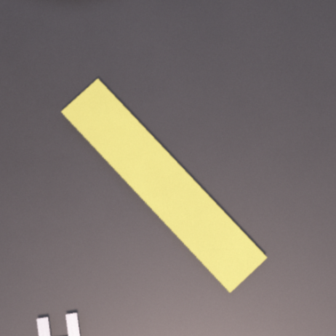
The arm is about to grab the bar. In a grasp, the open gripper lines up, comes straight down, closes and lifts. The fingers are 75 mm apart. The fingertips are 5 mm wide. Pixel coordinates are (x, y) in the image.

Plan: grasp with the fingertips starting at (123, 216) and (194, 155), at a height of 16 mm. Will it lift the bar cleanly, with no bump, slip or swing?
No
